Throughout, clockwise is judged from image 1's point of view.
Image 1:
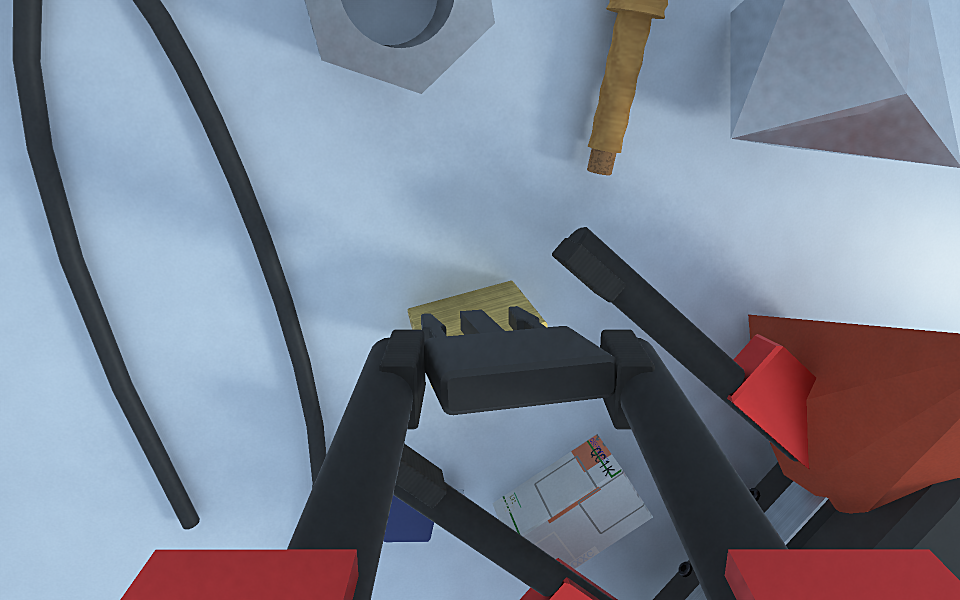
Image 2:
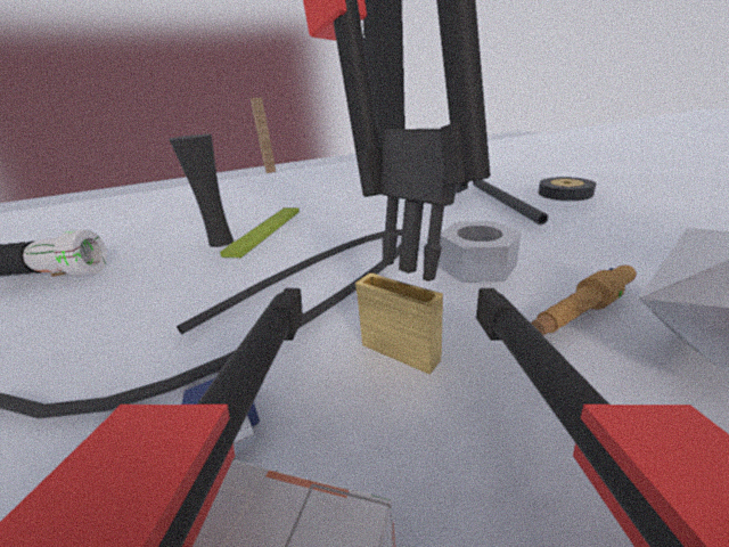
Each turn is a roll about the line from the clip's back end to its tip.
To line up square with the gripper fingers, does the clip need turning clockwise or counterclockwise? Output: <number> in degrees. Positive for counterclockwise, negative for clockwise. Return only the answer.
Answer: -2
